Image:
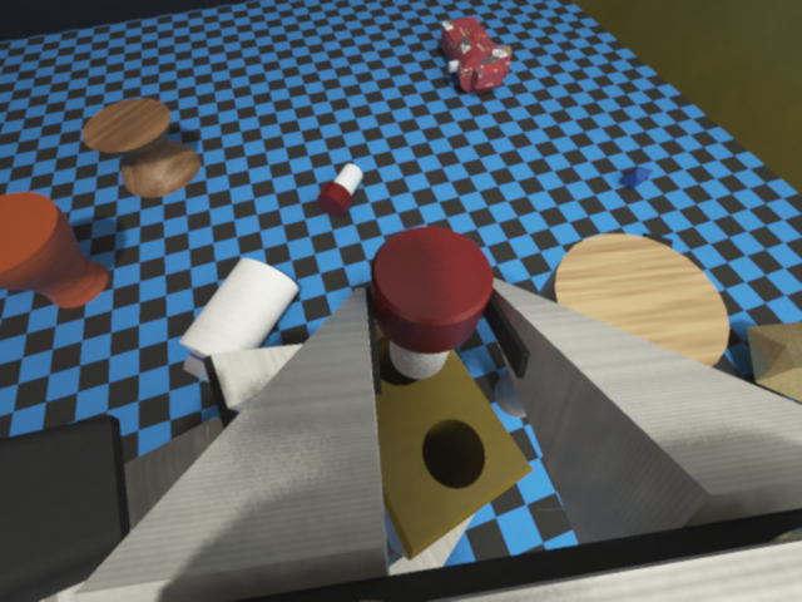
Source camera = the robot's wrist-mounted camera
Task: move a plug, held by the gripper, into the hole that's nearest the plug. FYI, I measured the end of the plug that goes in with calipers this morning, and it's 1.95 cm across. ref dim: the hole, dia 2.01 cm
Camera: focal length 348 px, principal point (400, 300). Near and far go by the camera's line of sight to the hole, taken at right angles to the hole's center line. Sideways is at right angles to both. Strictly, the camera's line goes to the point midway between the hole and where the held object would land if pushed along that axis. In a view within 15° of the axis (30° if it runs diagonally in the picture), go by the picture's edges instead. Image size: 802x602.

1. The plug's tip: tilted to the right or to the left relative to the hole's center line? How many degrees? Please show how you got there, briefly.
Tip at (418, 351)
30 mm back along its center line: (426, 303)
If it were straight, that would be at (438, 304)
The difference has a component of 11.9 px to the left
At about 3.94 px/mm, that's 11.9 / 3.94 = 3.0 mm
Its back end leans asin(3.0 / 30) = 6° that way, so its tip points to the right
Final answer: Right, 6 degrees
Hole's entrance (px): (399, 357)
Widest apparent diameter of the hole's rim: 57 px
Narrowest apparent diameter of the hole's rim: 53 px
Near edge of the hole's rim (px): (389, 383)
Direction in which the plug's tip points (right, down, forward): [-0.03, 0.53, 0.85]
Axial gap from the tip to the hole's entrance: 9.6 mm
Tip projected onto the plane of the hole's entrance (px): (413, 362)
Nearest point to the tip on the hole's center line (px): (403, 346)
